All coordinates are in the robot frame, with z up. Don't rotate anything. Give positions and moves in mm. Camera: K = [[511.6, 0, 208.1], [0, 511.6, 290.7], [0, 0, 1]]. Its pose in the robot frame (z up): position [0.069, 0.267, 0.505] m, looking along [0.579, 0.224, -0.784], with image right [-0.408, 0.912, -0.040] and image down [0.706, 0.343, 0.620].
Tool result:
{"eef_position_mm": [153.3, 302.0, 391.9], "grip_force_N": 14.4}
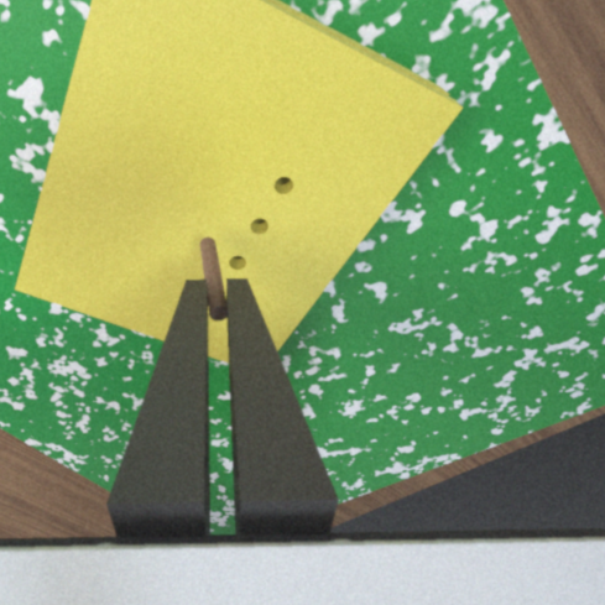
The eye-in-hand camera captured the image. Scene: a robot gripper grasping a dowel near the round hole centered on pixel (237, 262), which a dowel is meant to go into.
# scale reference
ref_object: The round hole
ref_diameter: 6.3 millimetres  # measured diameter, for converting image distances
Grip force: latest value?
14.4 N
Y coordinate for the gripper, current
302.0
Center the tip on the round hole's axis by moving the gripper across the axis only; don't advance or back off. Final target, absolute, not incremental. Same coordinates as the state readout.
[163.0, 317.7, 391.9]
